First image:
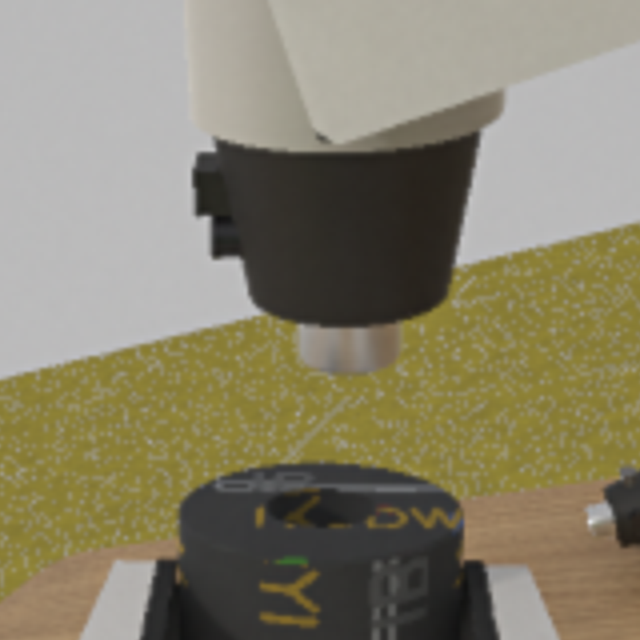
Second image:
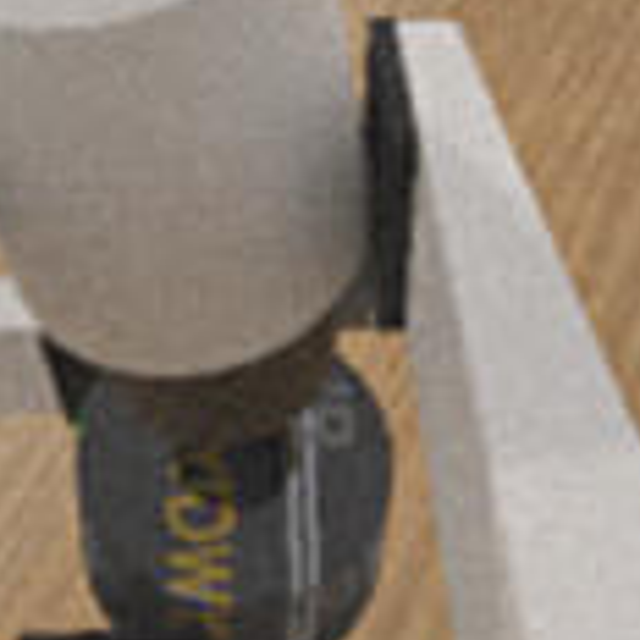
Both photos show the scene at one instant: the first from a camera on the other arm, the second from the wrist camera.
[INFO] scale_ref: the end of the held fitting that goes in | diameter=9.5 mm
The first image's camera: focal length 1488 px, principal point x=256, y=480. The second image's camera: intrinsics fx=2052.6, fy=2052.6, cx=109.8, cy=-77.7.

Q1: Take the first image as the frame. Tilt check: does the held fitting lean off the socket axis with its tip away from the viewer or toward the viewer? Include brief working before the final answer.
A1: If it were straight, the held fitting would be seen about 76° from end-on
It's seen about 66° from end-on
Its back end leans 76 - 66 = 10° toward the viewer, so its tip points away from the viewer
Final answer: away

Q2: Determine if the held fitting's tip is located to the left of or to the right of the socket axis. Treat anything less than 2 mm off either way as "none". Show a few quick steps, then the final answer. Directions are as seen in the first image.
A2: Tip at x=349, y=354, socket at x=321, y=506
Gap along the axis ≈ 15.2 mm
Pushed straight in, it lands at x=347, y=507
Its miss has a component of 25.7 px to the right
Scale that way ≈ 10.41 px/mm
Offset = 25.7 / 10.41 = 2.5 mm
Final answer: right

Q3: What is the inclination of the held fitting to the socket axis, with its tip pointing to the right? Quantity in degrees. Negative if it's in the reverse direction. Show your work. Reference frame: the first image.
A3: Tip at x=349, y=354
10 mm back along its center line: x=348, y=251
If it were straight, that would be at x=351, y=246
The difference has a component of 3.1 px to the left
At about 11.14 px/mm, that's 3.1 / 11.14 = 0.3 mm
Its back end leans asin(0.3 / 10) = 2° that way, so its tip points to the right
Final answer: 2
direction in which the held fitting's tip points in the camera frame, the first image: [0.04, 0.88, 0.48]
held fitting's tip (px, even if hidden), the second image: x=234, y=386
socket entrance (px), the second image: x=234, y=451
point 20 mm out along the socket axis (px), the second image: x=238, y=326
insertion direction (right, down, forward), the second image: [0.03, 0.68, 0.73]
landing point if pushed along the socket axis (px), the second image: x=231, y=478

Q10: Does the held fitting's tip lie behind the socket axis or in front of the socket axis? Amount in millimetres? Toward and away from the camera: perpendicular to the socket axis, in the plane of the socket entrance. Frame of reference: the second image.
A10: in front, 2.5 mm
